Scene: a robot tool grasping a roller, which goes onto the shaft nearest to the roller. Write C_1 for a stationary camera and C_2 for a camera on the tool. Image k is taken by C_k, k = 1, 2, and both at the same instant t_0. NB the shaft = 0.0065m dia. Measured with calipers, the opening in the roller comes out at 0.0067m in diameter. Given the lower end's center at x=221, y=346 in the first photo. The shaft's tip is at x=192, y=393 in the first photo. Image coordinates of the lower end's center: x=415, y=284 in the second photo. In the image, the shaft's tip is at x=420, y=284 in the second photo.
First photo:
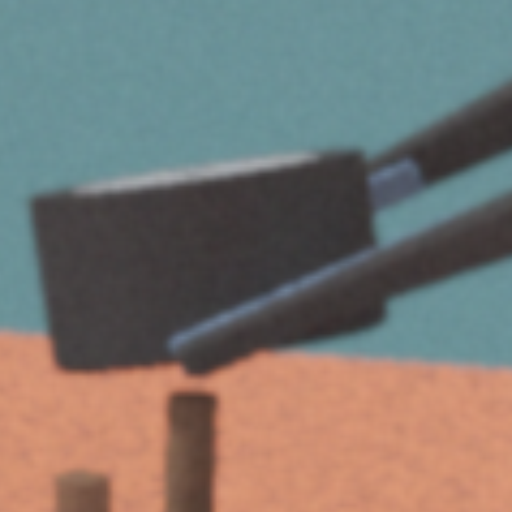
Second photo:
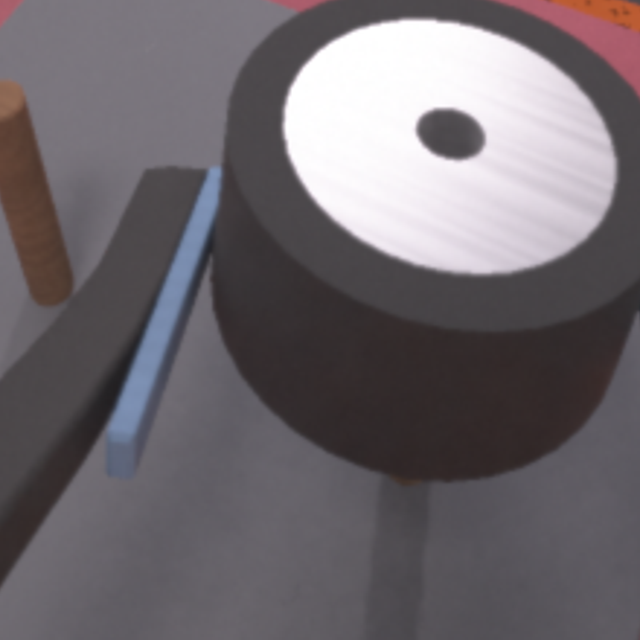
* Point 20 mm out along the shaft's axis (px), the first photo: x=198, y=232
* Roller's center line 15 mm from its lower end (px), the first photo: x=203, y=226
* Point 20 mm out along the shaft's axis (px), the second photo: x=428, y=178
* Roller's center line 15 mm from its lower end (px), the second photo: x=439, y=182
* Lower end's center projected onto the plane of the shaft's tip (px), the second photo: x=413, y=313
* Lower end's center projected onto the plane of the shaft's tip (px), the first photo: x=220, y=394

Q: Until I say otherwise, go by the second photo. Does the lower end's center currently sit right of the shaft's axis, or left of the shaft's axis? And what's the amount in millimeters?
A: 1 mm left

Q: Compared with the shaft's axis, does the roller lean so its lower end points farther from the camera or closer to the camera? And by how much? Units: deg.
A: 10° closer

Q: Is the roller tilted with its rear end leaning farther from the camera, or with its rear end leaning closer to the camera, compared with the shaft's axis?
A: Farther

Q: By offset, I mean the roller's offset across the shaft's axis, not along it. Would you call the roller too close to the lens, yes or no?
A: Yes

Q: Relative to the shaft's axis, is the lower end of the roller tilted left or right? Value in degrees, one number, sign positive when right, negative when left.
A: -6

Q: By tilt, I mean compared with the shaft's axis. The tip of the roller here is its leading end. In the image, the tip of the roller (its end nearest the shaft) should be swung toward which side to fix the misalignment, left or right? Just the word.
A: right

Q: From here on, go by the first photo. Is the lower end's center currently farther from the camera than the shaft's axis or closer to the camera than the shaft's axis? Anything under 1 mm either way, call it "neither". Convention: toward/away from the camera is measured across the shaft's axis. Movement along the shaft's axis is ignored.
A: neither

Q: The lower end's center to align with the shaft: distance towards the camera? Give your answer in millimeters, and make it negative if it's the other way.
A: 0

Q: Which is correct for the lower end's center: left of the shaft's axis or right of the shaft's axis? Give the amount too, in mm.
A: 3 mm right

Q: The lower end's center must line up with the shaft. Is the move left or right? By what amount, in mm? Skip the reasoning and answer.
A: 3 mm left
